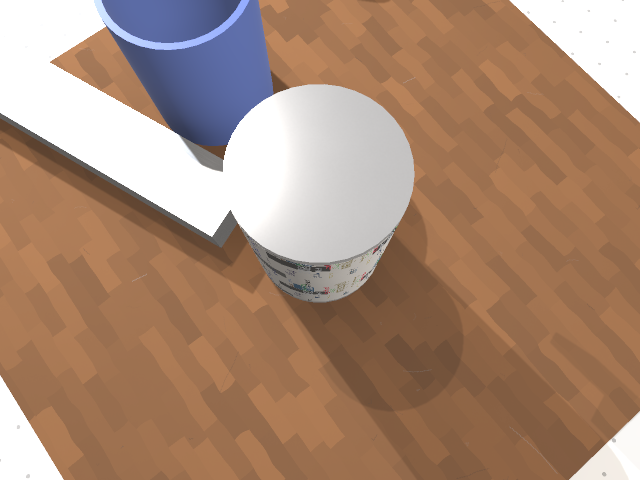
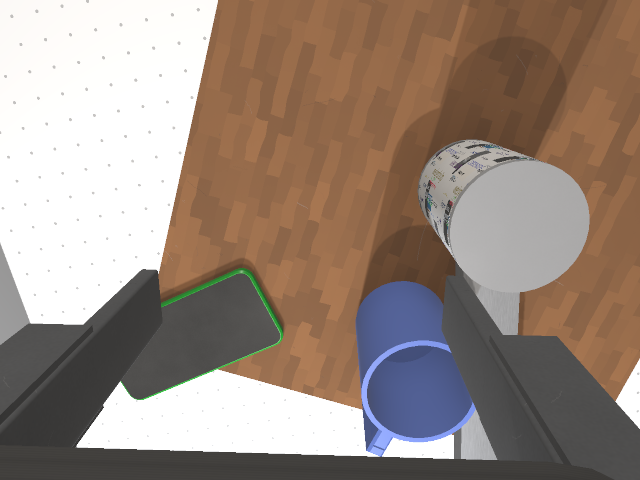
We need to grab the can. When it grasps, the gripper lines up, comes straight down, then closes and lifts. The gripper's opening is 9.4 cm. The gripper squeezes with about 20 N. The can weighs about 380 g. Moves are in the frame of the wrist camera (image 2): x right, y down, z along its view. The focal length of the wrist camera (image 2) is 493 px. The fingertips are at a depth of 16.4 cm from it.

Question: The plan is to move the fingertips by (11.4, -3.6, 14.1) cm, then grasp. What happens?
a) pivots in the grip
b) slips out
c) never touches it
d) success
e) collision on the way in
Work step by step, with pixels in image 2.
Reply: Open fingertips: (418, 212) and (571, 215)
Their height above the table: 6.9 cm
Way in: clear.
The fingers overlap it by 4.1 cm from their tips.
Width at the pads: 7.3 cm
Once gripped, the pads press on it head-on.
Weight: about 380 g
Center of mass: (488, 205), 0.2 cm horizontally from the middle of where it's gripped
The pads can hold that.
Answer: d

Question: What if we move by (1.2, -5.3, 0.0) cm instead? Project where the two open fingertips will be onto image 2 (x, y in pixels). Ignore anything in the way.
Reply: (197, 138) and (478, 142)

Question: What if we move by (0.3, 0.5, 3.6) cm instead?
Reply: (198, 299) and (429, 304)
